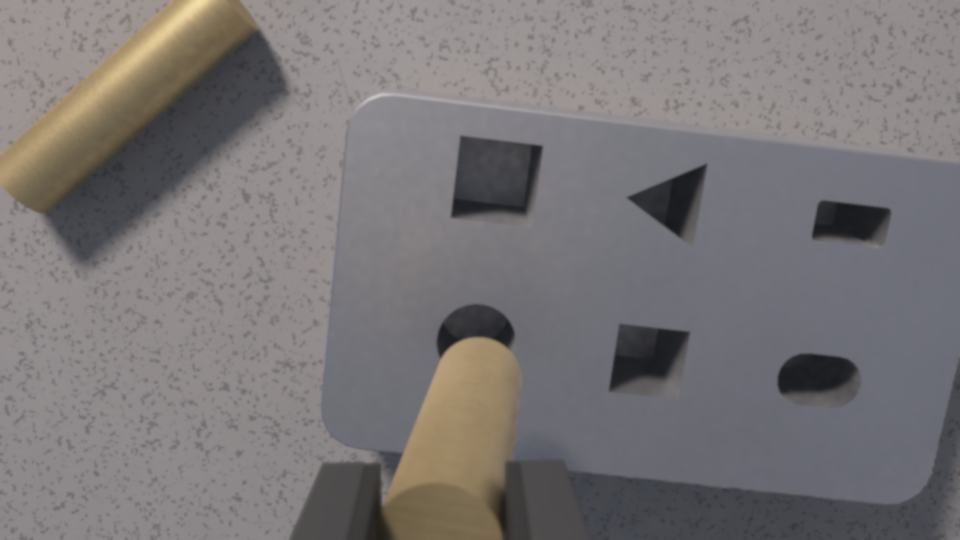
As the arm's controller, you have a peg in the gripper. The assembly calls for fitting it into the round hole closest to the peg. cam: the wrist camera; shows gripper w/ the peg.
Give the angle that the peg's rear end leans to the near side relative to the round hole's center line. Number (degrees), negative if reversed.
+1
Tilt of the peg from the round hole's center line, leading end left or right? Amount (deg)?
6 degrees right
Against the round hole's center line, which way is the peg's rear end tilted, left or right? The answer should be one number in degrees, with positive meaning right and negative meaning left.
-6
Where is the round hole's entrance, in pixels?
(476, 342)
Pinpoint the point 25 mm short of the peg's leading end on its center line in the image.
(469, 417)
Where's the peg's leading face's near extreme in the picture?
(476, 337)
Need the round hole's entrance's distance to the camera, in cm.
24.9 cm
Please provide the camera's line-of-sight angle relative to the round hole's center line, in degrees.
17
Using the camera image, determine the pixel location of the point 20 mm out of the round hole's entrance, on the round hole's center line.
(477, 366)
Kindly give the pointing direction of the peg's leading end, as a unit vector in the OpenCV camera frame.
[0.08, -0.21, 0.98]
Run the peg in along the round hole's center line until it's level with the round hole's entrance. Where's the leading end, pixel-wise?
(477, 341)
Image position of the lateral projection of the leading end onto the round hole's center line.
(478, 379)
